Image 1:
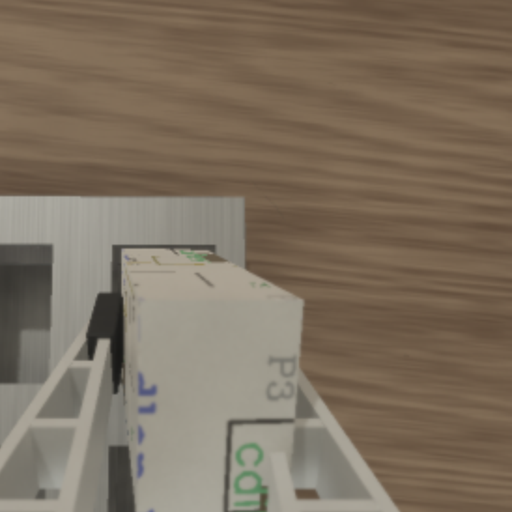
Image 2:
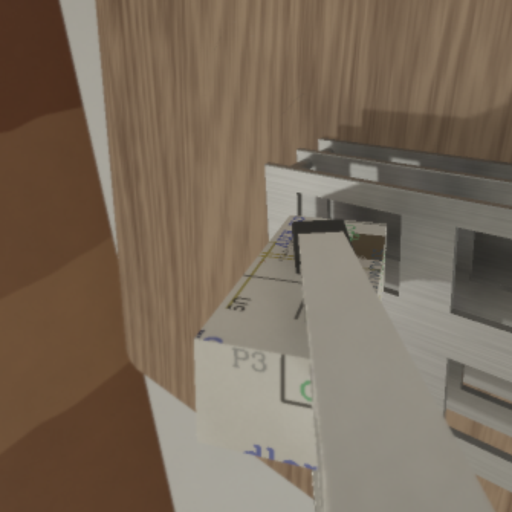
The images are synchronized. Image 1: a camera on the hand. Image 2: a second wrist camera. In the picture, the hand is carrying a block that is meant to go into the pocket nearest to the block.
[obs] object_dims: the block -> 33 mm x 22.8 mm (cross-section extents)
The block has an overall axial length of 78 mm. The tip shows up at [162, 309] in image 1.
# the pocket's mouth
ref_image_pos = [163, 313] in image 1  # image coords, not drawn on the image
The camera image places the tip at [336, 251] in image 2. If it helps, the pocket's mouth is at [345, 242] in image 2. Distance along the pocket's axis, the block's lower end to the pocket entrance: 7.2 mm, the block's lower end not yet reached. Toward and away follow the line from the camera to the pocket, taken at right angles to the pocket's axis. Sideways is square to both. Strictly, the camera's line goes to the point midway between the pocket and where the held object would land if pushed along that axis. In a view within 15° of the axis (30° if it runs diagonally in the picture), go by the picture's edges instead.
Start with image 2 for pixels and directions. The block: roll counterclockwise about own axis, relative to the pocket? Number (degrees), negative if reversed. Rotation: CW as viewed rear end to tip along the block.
0.0
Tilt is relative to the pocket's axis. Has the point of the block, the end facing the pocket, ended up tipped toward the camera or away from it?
Away from it
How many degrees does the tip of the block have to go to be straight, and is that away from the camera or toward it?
18.9°, toward the camera
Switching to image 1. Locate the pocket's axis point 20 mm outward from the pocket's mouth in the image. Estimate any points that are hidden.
[163, 300]
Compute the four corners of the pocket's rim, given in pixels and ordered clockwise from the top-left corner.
[111, 244], [216, 244], [217, 384], [109, 384]
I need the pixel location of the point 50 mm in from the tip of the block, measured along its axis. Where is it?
[189, 359]
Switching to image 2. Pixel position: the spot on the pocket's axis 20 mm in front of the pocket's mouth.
[316, 267]
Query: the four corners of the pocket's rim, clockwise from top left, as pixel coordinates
[296, 192], [401, 215], [398, 296], [299, 264]
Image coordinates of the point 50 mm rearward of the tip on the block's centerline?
[306, 328]
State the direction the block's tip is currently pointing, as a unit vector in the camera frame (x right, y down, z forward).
[0.28, -0.17, 0.95]
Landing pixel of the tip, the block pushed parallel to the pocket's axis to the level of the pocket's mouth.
[345, 242]
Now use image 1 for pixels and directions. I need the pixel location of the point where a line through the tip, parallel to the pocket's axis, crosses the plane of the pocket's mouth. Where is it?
[163, 313]
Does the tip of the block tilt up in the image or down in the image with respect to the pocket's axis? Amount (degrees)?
up, 20.6°
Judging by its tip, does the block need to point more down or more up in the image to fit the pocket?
down
